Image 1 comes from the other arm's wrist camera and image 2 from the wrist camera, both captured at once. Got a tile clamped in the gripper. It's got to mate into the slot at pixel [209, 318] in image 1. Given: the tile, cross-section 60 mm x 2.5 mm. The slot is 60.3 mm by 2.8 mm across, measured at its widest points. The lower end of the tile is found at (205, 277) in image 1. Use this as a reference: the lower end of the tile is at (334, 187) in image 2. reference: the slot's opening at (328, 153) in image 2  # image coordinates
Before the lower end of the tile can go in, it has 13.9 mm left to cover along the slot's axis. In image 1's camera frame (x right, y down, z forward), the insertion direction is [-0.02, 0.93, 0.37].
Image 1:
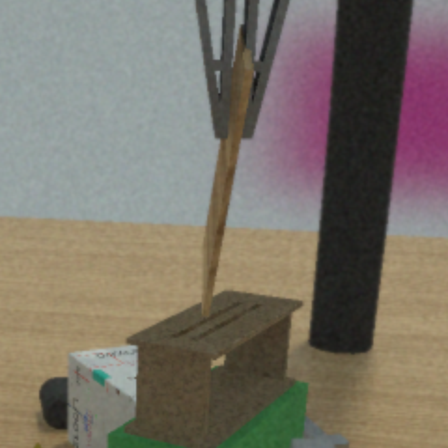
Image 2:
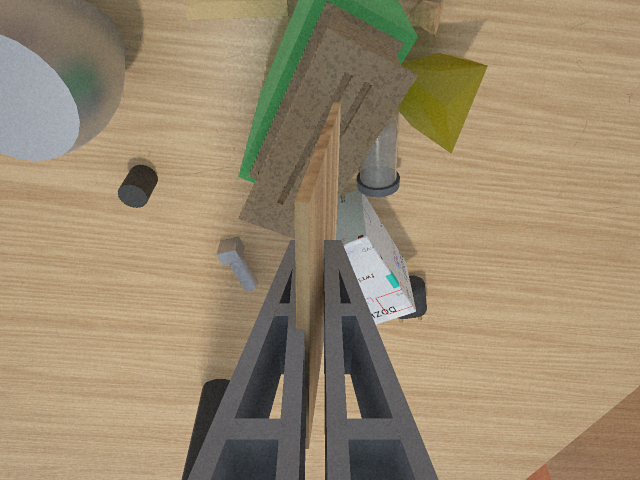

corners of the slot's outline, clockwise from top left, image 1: (169, 336), (238, 301), (244, 302), (177, 337)
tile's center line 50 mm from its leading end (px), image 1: (228, 145)
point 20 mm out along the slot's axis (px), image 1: (212, 264)
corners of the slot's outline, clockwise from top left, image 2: (364, 82), (372, 85), (299, 211), (293, 208)
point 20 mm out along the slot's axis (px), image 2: (328, 184)
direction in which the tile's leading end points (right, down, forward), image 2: [0.10, -0.46, 0.88]
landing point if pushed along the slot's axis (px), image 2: (333, 166)
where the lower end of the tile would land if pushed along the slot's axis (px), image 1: (203, 314)
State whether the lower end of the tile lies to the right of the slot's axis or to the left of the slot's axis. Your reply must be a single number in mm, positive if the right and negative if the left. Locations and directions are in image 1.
-2.4
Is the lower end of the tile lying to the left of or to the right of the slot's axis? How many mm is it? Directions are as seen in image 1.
left, 2.4 mm
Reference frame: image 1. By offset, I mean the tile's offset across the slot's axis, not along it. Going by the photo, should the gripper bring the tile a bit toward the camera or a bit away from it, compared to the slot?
A bit toward the camera, 5.5 mm.
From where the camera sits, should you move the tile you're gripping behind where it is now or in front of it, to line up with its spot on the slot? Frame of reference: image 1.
In front
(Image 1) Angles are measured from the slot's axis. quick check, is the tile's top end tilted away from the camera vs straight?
no
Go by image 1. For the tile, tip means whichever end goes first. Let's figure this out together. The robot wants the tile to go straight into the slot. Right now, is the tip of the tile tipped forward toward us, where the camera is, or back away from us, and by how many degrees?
Back away from us, 14 degrees.
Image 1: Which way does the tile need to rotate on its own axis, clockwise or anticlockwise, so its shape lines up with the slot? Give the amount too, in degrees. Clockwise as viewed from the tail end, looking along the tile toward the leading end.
clockwise, 26 degrees
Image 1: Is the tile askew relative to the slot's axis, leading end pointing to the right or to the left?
left
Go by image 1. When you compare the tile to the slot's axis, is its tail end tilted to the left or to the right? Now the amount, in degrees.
right, 6 degrees
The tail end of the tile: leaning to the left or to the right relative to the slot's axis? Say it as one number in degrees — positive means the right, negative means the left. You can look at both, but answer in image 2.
-5
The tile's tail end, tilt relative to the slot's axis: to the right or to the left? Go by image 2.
left
